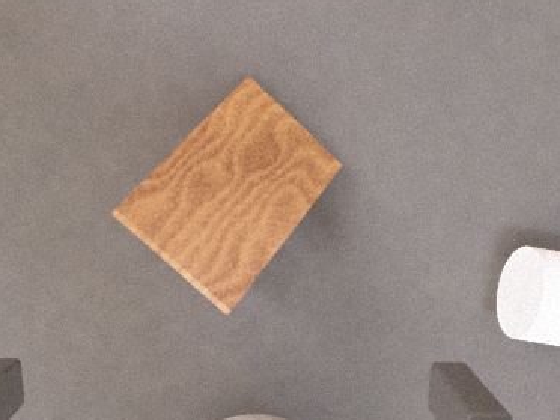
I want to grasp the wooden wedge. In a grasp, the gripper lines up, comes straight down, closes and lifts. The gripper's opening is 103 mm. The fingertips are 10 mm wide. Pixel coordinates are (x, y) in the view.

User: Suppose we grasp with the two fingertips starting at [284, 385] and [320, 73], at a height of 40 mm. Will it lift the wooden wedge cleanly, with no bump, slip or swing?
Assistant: No.
